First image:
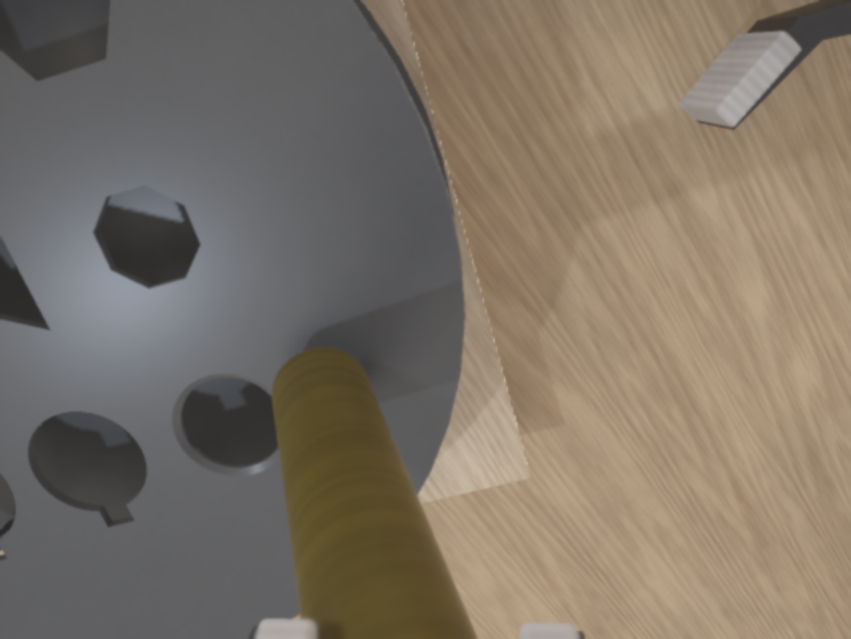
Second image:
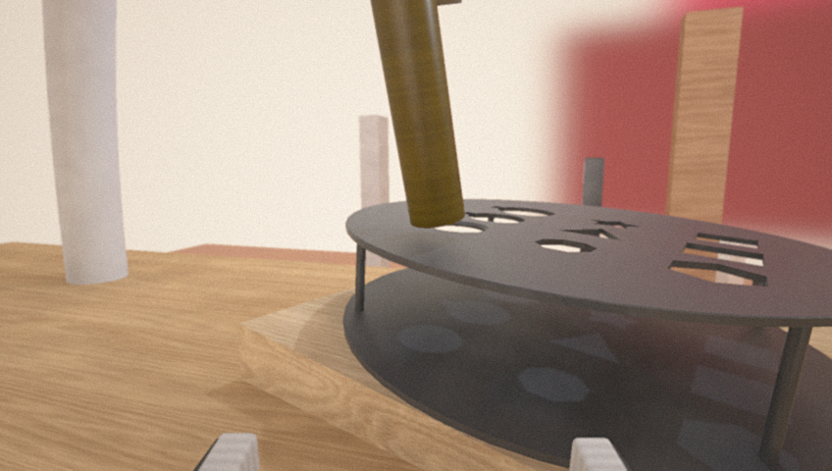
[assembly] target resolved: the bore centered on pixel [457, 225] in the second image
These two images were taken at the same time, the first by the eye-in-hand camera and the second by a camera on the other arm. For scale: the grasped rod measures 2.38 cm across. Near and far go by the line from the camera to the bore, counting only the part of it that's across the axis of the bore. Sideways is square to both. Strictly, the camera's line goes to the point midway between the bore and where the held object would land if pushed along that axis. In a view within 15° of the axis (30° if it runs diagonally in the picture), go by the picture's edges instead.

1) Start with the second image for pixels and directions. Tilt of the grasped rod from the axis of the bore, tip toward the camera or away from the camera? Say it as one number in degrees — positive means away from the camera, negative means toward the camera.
10
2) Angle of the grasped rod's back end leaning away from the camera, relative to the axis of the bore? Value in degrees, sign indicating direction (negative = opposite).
-10
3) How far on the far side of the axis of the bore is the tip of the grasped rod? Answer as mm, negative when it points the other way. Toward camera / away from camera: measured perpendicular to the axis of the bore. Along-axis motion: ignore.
-28.2
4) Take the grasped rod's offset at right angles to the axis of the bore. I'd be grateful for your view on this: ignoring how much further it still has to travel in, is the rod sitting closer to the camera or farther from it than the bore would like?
closer
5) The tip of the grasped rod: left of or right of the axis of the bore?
Left
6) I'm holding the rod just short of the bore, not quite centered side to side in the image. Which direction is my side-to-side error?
Leftward.
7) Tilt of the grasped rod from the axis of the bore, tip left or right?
Right
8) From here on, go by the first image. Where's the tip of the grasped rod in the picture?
(320, 391)
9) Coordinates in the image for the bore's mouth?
(231, 426)
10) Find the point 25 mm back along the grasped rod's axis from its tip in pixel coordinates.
(335, 445)
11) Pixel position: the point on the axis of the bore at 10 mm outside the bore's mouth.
(220, 447)
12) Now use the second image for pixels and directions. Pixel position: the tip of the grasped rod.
(437, 218)
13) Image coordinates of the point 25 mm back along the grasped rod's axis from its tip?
(428, 160)
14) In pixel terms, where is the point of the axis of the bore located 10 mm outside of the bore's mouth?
(458, 205)
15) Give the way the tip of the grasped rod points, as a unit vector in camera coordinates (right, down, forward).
[0.16, 0.92, 0.35]
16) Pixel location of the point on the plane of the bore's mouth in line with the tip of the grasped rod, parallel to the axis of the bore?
(436, 235)
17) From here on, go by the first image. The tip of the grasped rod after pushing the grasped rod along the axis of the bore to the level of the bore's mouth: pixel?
(325, 377)
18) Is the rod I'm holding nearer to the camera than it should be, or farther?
It's nearer than it should be.
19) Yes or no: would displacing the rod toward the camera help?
No
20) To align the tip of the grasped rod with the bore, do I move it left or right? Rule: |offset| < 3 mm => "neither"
Left
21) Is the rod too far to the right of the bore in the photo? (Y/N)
Y
